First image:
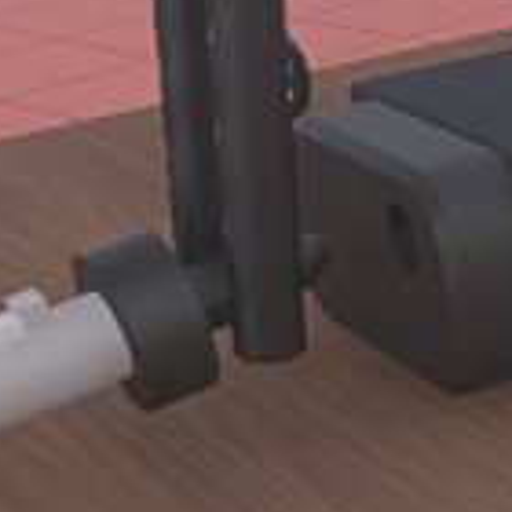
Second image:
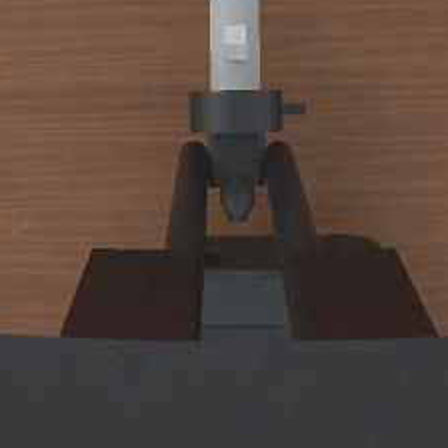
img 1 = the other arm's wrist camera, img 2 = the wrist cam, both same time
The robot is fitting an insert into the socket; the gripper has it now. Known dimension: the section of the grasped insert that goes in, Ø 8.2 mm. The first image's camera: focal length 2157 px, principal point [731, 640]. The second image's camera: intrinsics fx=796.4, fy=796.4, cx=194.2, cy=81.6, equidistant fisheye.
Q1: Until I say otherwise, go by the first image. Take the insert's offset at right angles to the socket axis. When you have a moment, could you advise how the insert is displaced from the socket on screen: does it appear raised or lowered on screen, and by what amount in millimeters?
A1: Raised, 1.1 mm
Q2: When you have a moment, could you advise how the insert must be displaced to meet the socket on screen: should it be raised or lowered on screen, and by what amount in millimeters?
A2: Lowered, 1.1 mm
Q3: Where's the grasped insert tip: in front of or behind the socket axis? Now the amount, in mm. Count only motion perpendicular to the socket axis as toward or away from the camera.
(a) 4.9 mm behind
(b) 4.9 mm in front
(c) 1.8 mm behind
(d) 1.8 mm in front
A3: a
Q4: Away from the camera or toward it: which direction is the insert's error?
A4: Away from the camera.
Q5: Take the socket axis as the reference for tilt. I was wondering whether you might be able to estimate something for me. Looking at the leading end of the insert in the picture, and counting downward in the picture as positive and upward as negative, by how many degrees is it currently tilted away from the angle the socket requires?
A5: -7°
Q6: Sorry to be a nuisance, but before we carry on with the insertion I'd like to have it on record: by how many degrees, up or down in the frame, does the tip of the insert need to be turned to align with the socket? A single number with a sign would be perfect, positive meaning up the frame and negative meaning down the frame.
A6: -7°
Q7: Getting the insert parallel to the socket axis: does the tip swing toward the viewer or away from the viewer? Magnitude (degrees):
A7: away, 2 degrees
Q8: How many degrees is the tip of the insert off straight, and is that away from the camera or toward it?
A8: 2°, toward the camera
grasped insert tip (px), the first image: [324, 249]
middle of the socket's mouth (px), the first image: [402, 237]
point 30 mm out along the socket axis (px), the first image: [189, 292]
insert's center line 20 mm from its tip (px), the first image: [187, 304]
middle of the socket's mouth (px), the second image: [216, 259]
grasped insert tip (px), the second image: [237, 221]
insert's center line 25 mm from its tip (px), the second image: [236, 115]
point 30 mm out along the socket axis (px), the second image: [215, 135]
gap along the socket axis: 9.3 mm
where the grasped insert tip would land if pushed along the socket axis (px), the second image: [237, 258]
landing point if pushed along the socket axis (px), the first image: [387, 233]
